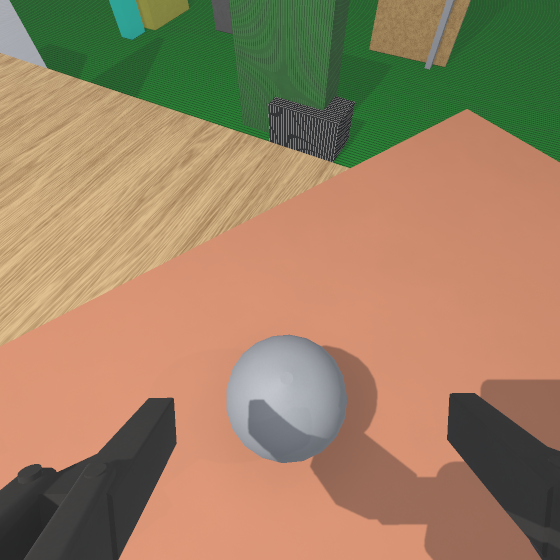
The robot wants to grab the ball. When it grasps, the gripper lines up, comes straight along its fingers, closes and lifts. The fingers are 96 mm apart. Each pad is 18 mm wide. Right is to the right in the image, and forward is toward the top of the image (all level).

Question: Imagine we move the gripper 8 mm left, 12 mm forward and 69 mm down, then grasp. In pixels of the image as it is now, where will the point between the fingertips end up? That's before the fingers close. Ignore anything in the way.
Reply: (286, 419)

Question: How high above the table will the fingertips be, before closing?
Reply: 38 mm

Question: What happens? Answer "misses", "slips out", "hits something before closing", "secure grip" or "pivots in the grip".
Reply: secure grip

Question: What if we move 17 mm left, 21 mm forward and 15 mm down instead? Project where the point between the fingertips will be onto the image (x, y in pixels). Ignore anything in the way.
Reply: (266, 373)
